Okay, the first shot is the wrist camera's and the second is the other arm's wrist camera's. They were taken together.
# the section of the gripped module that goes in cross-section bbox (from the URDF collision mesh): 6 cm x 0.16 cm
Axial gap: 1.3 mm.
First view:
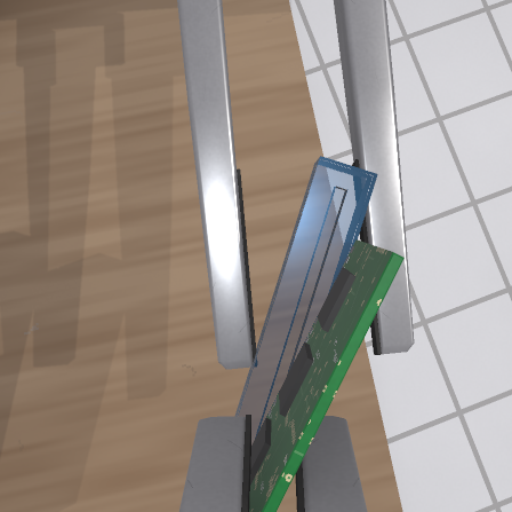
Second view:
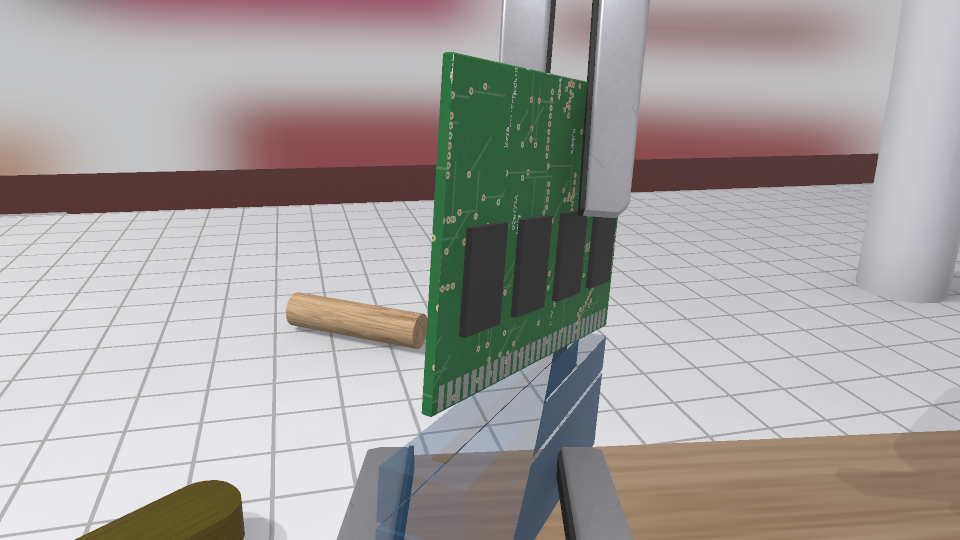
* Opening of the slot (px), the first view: (291, 347)
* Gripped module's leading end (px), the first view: (284, 390)
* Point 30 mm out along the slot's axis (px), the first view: (295, 382)
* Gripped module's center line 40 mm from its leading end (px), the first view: (287, 459)
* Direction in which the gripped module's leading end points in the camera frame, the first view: [0.00, 0.02, 1.00]
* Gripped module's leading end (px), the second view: (533, 361)
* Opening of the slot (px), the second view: (522, 383)
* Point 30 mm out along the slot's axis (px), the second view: (539, 193)
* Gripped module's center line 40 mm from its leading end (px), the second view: (555, 117)
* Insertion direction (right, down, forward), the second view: [-0.07, 0.98, 0.19]
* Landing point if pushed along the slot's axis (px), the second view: (532, 368)
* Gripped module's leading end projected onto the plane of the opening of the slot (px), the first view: (284, 389)

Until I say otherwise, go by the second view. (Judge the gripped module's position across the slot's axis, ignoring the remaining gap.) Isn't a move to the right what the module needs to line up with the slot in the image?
No

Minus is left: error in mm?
1.3 mm

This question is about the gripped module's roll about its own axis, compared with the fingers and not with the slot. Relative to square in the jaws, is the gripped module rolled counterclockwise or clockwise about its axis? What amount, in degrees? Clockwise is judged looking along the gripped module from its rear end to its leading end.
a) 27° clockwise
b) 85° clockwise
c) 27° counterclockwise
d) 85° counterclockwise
a

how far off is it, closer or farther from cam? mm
farther, 7.5 mm

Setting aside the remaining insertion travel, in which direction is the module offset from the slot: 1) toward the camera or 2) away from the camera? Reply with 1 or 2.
2

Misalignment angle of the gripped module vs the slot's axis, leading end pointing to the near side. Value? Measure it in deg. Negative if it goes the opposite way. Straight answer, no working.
0

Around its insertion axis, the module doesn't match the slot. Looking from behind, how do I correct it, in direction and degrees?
Counter-clockwise by 9°

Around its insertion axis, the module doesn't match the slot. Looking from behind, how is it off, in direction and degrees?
Clockwise by 9°

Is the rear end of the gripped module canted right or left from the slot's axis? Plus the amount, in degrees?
0°
